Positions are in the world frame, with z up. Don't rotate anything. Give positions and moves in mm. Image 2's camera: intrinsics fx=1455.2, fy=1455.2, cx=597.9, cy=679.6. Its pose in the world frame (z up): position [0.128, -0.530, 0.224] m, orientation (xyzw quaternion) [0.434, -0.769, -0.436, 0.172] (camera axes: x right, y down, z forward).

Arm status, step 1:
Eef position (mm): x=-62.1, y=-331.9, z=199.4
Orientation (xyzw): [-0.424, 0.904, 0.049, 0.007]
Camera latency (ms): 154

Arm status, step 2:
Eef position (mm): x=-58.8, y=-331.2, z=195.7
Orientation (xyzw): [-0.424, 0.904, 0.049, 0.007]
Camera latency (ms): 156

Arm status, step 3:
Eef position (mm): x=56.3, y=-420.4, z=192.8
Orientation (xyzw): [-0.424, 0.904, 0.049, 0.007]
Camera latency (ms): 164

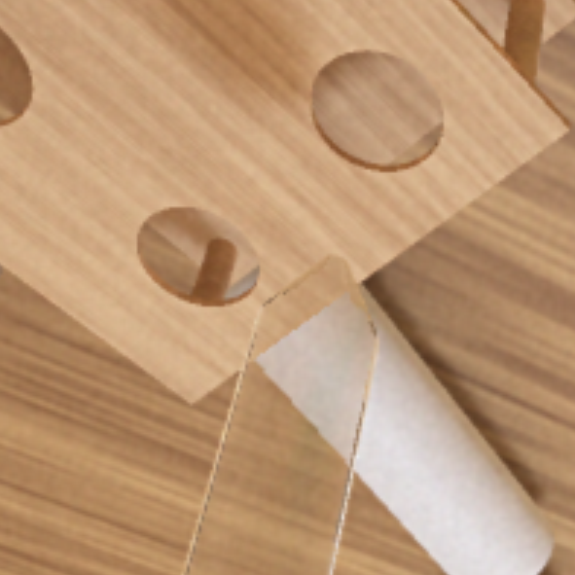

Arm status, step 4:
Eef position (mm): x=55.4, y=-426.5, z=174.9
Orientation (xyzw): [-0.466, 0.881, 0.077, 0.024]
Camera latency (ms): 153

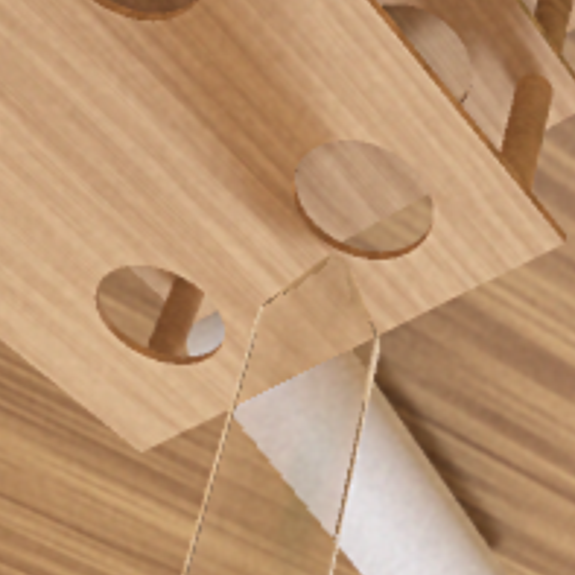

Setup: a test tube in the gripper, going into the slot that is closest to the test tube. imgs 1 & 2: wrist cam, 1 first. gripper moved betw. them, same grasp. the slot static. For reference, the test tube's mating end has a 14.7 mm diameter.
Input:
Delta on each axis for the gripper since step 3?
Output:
x=-0.9, y=-6.1, z=-17.9
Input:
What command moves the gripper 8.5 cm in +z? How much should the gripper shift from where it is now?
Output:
x=0.0, y=0.0, z=85.0
